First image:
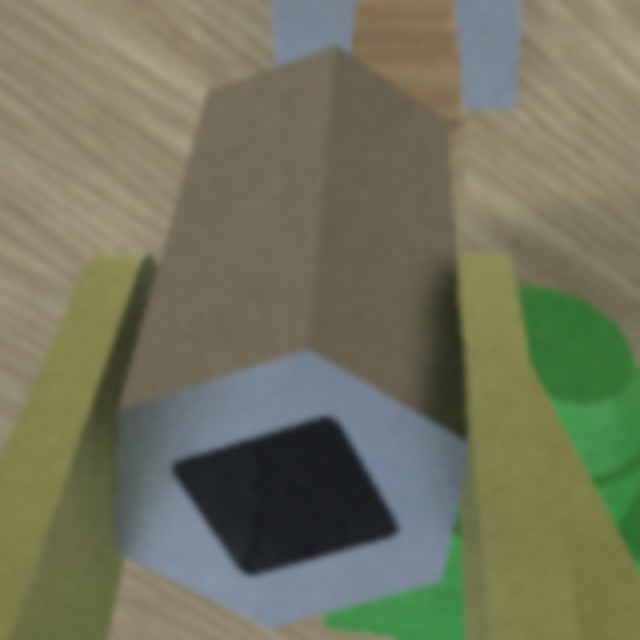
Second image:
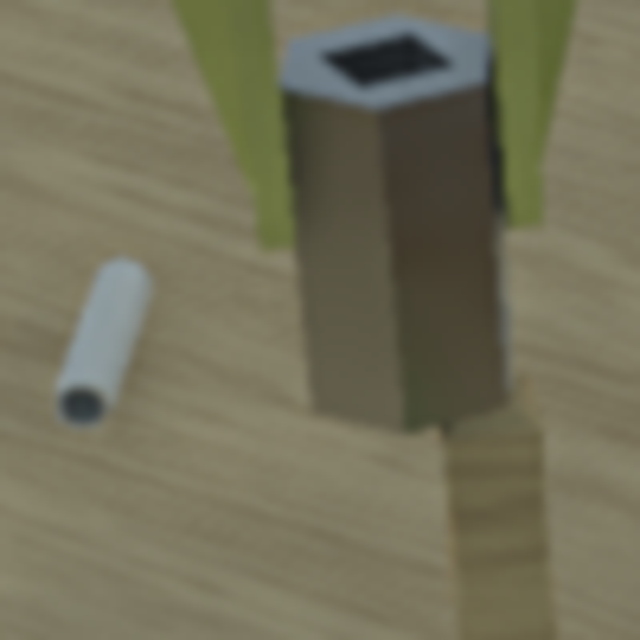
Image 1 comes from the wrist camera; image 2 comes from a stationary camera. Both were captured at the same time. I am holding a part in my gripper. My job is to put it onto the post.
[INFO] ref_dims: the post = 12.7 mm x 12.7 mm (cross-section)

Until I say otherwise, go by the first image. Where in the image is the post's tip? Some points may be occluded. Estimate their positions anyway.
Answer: (406, 175)
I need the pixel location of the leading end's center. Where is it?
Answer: (320, 162)
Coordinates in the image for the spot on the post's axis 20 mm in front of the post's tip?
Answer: (407, 300)
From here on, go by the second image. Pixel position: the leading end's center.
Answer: (413, 385)
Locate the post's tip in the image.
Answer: (487, 397)
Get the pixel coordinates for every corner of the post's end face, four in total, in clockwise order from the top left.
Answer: (443, 381), (524, 373), (532, 413), (449, 421)
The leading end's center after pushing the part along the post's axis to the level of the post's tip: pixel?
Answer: (414, 394)
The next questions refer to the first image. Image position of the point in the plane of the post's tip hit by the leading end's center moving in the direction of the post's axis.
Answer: (321, 155)
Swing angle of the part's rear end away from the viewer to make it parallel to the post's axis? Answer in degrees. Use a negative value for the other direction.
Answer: 2
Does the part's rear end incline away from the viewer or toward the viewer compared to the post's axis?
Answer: toward
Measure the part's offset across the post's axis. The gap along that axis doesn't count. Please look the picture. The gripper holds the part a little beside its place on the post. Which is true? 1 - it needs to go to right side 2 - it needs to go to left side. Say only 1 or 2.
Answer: 1
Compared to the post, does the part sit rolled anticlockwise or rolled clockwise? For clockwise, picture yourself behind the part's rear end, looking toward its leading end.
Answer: anticlockwise
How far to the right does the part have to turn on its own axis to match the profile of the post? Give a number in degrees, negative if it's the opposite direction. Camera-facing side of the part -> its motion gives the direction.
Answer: 22
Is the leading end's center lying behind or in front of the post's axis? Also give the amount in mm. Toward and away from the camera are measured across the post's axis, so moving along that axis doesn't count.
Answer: 2.2 mm in front
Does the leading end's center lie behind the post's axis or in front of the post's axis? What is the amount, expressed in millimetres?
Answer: 2.2 mm in front
